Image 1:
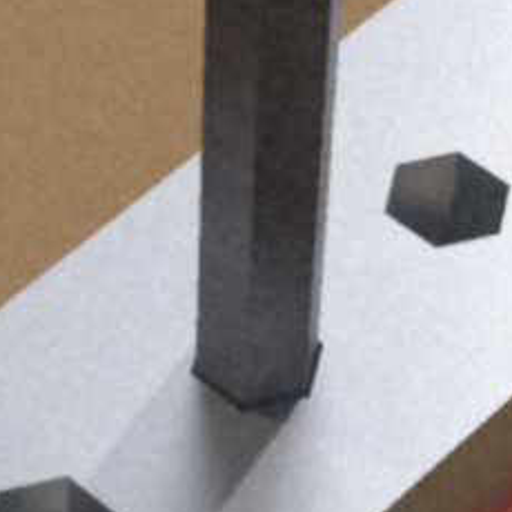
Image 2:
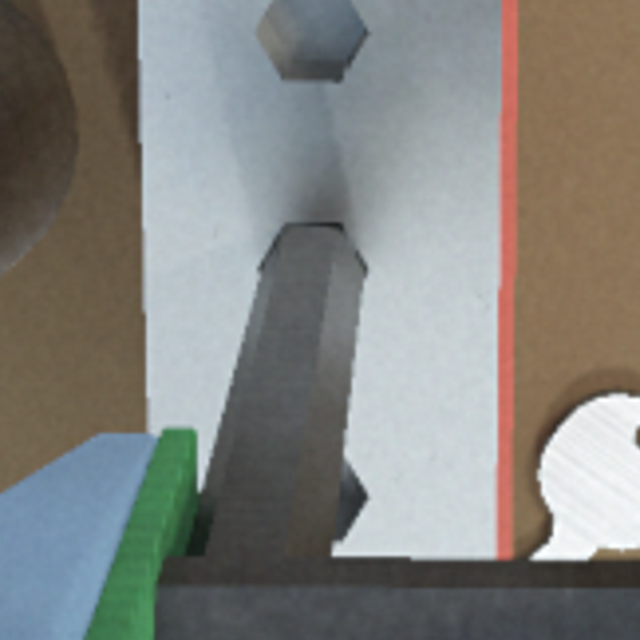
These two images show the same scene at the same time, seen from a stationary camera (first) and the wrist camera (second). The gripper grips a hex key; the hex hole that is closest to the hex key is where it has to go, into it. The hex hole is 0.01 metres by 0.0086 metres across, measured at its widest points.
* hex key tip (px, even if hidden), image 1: (256, 357)
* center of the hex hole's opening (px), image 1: (257, 358)
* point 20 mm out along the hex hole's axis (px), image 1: (267, 169)
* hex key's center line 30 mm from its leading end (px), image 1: (271, 61)
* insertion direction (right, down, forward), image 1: [0.04, 0.69, 0.73]
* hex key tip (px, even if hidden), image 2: (313, 269)
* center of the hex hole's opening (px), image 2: (313, 269)
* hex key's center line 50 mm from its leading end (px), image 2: (277, 452)
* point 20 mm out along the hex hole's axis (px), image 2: (299, 332)
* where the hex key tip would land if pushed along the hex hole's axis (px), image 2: (313, 269)
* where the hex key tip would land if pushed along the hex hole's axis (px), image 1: (256, 359)

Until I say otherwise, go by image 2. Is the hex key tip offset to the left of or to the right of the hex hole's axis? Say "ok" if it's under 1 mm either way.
ok

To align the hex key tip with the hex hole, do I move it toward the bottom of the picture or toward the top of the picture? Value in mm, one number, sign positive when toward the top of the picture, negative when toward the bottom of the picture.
-0.1

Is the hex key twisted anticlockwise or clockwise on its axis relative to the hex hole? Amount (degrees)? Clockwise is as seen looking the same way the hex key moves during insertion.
0°

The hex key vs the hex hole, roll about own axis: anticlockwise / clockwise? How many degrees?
0°
